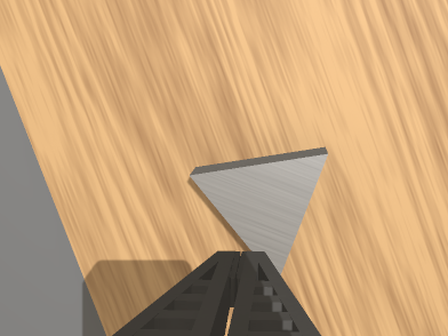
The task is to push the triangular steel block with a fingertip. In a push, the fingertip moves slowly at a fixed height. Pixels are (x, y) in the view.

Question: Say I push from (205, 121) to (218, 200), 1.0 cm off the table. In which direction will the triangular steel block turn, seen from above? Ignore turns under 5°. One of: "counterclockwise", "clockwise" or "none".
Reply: counterclockwise
